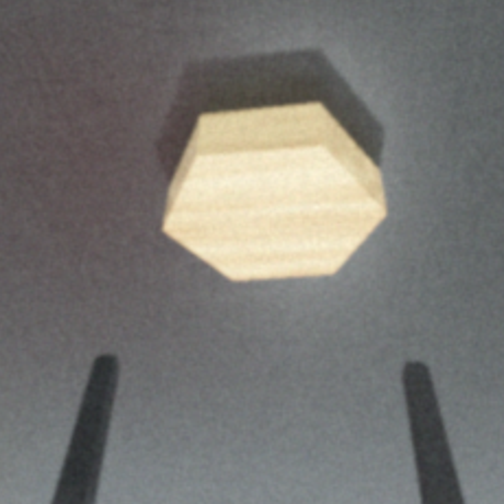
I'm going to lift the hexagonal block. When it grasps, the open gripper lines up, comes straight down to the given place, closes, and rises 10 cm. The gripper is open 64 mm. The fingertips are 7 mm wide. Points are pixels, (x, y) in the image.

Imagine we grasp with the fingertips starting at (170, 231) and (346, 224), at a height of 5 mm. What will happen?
A finger hits the hexagonal block on the way in.
